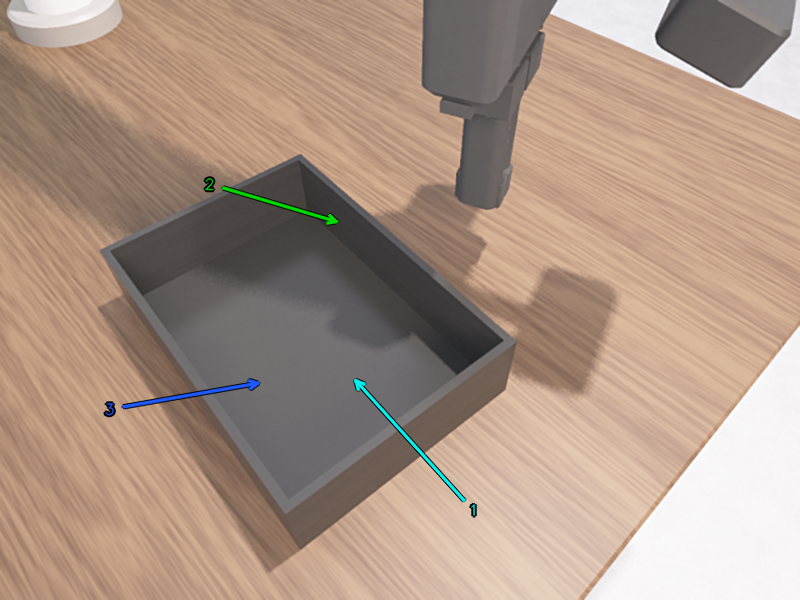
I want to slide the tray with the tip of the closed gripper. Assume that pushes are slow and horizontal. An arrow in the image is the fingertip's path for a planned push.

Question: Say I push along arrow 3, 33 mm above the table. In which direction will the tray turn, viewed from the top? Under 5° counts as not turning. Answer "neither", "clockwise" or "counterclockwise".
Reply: counterclockwise
